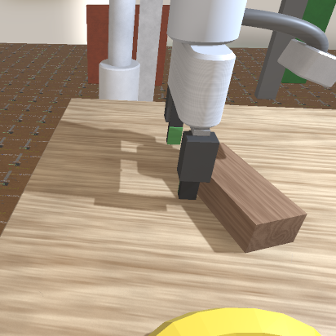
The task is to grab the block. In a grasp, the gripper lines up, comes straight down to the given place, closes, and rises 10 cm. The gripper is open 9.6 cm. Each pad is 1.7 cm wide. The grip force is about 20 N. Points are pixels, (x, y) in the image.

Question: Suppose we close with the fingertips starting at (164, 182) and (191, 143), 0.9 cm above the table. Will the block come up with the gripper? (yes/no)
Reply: no
